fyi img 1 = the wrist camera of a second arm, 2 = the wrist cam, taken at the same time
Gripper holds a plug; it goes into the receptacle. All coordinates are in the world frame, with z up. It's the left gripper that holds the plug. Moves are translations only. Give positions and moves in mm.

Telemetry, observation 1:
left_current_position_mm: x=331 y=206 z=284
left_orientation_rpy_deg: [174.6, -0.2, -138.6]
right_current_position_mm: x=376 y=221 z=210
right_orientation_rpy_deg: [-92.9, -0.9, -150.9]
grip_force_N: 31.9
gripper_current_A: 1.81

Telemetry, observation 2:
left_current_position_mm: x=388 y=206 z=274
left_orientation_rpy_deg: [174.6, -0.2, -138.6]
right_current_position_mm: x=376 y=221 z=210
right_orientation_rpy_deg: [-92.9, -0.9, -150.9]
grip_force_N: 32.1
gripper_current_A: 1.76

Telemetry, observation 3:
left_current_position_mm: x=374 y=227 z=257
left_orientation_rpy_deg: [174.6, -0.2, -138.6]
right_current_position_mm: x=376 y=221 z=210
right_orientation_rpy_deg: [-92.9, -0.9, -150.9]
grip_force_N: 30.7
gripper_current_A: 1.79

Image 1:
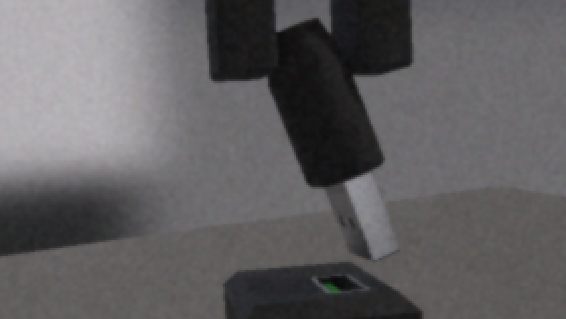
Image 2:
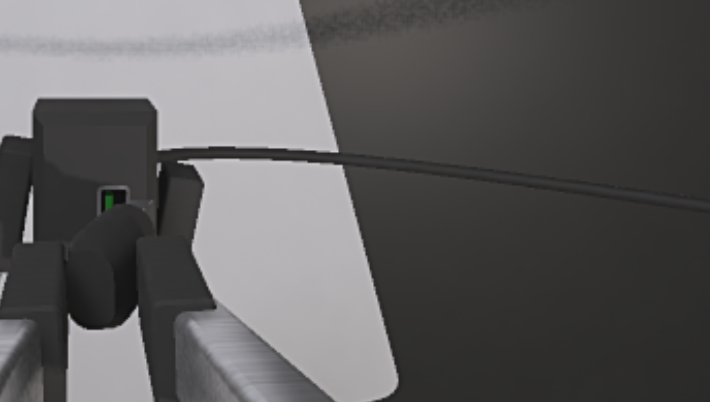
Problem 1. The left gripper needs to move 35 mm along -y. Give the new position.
x=374 y=192 z=257
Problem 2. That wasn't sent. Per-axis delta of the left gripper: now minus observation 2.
x=-14 y=21 z=-17
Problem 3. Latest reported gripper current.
1.79 A
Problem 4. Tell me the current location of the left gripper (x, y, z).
x=374 y=227 z=257
